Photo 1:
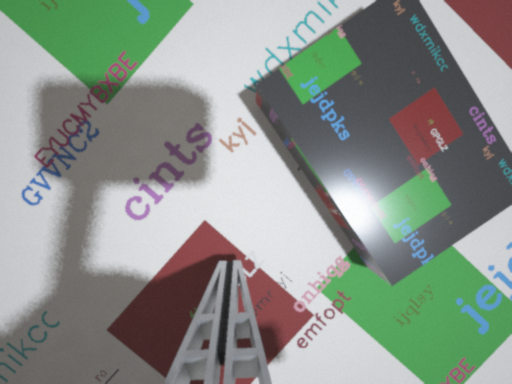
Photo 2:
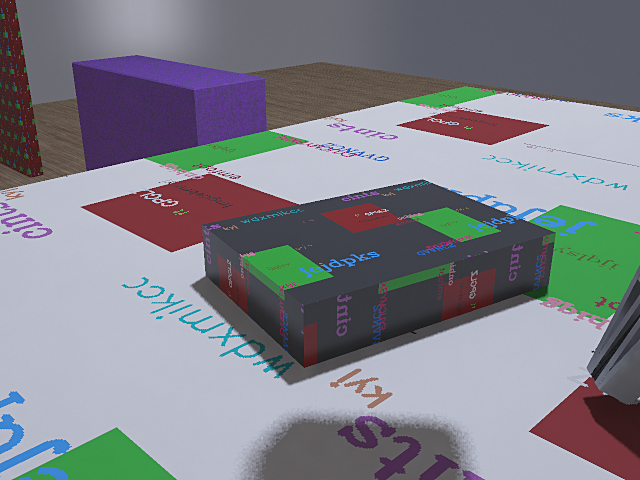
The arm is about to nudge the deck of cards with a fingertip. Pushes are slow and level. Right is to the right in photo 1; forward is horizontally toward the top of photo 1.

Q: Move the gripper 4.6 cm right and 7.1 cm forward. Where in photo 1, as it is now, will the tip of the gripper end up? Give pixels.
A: (334, 108)

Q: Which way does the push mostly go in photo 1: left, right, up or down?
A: up

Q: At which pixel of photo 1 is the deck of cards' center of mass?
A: (384, 142)

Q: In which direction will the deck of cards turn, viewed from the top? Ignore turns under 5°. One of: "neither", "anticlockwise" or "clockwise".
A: clockwise

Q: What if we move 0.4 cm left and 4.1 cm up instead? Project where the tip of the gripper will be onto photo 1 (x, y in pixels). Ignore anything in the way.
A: (202, 325)
